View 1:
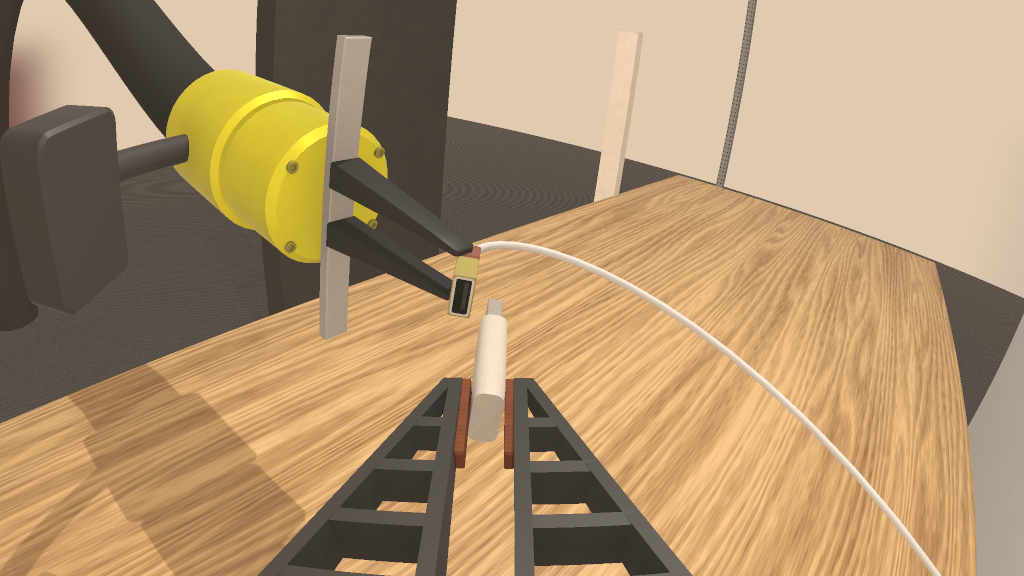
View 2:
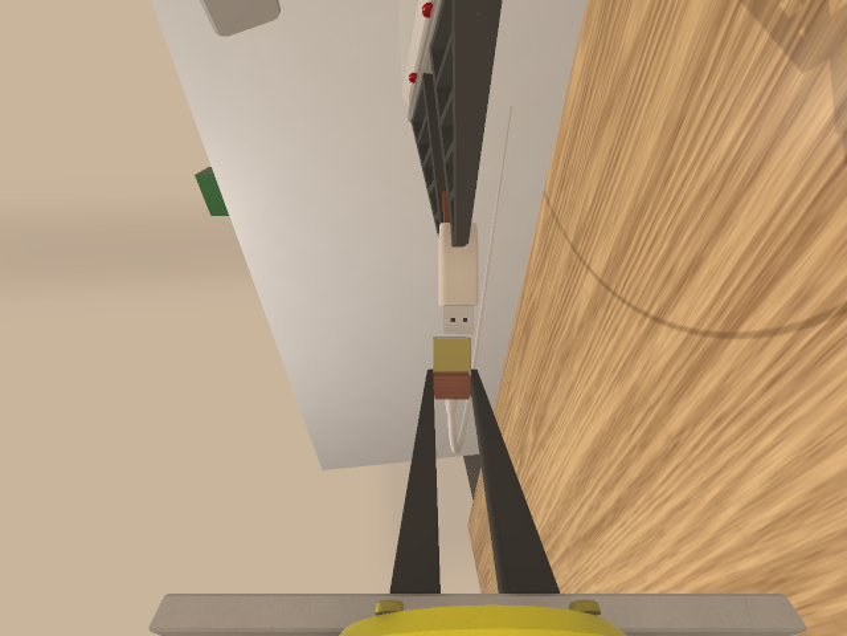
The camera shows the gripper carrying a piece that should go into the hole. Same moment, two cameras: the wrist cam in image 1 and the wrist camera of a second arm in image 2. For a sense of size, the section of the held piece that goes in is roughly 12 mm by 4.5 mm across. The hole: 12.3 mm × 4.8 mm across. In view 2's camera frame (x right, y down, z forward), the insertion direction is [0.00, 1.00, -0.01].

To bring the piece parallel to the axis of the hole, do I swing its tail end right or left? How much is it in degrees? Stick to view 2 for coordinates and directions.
0°
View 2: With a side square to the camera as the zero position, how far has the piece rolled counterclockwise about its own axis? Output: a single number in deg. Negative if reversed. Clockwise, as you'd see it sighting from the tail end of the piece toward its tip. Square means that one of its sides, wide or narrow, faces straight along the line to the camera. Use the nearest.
8
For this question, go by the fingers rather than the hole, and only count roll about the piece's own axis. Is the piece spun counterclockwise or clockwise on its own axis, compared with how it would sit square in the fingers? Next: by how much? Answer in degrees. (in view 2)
clockwise, 10°
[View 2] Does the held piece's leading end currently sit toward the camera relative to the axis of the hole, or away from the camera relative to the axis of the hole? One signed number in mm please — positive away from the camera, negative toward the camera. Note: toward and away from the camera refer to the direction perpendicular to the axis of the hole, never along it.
11
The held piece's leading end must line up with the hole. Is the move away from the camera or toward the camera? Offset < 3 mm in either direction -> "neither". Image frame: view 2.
toward
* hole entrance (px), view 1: (461, 297)
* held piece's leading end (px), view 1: (492, 315)
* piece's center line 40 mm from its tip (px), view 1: (486, 400)
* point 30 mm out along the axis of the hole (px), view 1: (451, 354)
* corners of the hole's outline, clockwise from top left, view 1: (456, 278), (472, 281), (466, 314), (451, 312)
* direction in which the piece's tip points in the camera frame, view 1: [0.01, -0.49, 0.87]
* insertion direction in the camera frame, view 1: [0.01, -0.49, 0.87]
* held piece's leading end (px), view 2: (458, 333)
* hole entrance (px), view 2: (451, 337)
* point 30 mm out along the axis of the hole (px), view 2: (451, 262)
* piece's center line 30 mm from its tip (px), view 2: (458, 263)
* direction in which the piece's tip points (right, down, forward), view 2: [0.00, 1.00, -0.01]
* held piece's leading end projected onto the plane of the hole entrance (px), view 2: (458, 336)
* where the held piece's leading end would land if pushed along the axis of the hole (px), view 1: (492, 313)
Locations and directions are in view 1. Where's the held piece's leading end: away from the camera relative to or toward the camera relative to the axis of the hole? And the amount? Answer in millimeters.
away, 5 mm
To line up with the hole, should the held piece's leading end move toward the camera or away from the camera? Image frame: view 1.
toward
